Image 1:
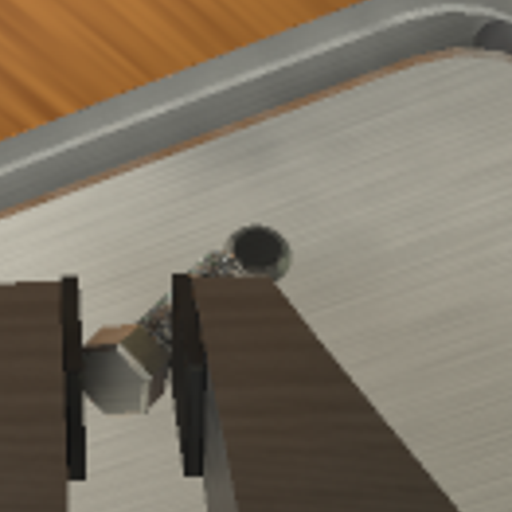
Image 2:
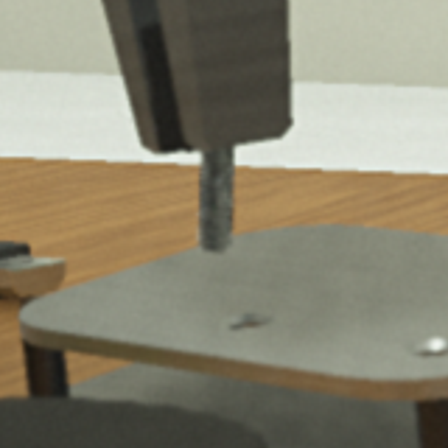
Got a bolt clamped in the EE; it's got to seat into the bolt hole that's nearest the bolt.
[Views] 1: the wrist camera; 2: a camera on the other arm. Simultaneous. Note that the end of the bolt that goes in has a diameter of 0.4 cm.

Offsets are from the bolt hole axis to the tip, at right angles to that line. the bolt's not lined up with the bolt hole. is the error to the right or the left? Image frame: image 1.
to the left
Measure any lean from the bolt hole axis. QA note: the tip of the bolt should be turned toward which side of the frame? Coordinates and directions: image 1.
Left
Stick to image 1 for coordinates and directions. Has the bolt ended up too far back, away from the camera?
No
